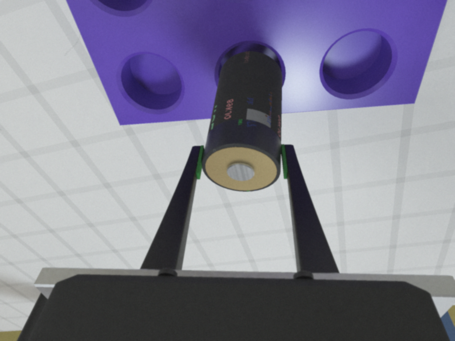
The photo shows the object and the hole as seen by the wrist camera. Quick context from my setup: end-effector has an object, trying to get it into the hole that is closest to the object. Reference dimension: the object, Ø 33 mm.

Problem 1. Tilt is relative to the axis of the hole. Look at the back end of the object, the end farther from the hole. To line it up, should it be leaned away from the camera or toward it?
Toward it

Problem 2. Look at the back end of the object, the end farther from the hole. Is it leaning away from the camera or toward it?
Away

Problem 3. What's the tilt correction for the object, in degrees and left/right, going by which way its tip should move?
4° left

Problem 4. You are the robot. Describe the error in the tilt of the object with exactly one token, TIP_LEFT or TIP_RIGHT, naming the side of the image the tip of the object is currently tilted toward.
TIP_RIGHT
